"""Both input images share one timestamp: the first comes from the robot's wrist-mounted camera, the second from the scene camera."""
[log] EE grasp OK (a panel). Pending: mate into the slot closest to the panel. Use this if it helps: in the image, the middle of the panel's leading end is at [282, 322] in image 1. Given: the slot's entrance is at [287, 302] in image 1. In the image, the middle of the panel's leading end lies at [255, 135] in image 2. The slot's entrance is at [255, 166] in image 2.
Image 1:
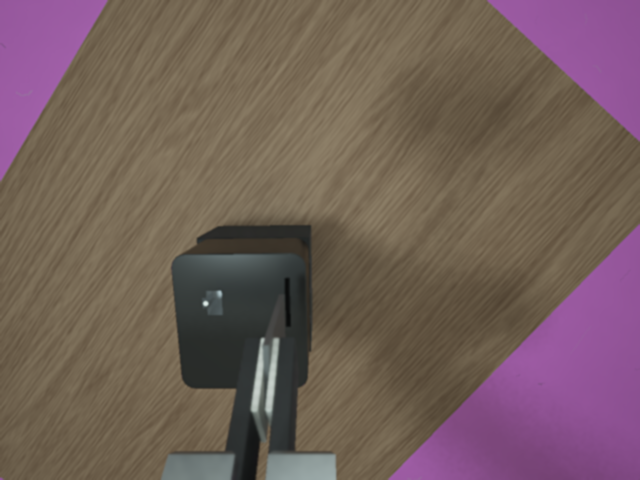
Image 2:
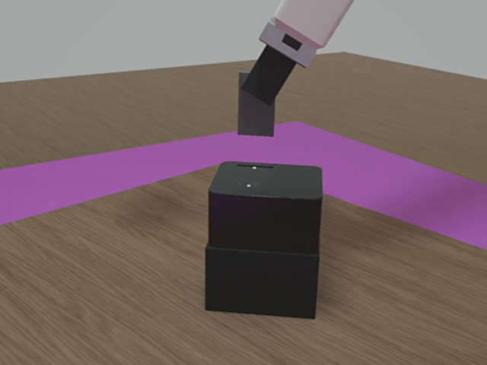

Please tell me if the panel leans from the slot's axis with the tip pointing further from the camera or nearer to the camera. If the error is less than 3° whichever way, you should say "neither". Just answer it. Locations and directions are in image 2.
neither
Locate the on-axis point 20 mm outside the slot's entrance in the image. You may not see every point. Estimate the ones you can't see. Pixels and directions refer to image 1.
[283, 320]
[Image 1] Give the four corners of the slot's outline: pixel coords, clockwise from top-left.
[284, 277], [289, 277], [291, 327], [285, 327]
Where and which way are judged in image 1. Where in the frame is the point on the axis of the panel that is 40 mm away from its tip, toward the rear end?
[268, 379]
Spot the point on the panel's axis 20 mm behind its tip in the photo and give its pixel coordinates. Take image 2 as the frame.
[256, 106]
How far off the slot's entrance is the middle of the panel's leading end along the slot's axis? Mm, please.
22 mm
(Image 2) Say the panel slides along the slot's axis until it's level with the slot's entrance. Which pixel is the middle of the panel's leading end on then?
[254, 166]
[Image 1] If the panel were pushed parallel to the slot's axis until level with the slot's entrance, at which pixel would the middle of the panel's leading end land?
[287, 302]
